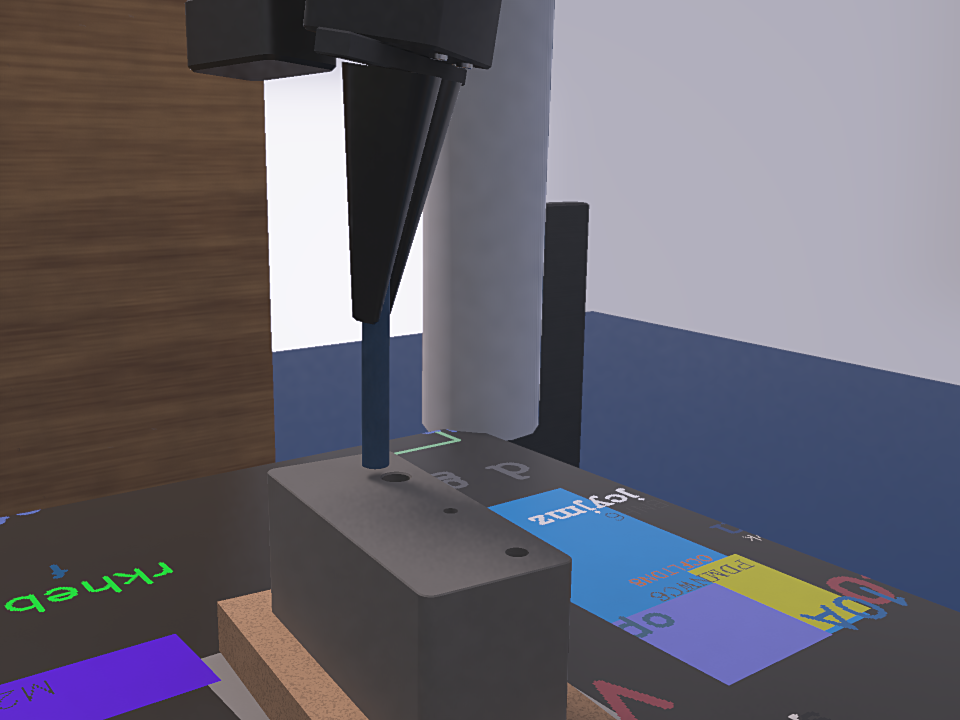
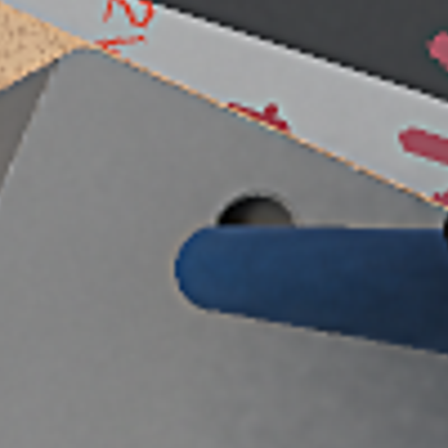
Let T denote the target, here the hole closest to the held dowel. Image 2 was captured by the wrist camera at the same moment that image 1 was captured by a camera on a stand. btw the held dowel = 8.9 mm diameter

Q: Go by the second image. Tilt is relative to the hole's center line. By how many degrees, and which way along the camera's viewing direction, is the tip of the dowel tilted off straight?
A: 2° toward the camera
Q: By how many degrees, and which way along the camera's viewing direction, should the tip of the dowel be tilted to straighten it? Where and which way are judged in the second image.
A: 2° away from the camera
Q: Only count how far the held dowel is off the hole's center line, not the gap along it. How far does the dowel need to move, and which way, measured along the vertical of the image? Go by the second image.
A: 3.2 mm toward the top
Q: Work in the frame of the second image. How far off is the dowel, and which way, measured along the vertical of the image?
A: 3.2 mm toward the bottom
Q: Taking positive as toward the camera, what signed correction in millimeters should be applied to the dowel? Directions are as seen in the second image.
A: -6.0 mm
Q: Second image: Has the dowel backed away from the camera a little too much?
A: No
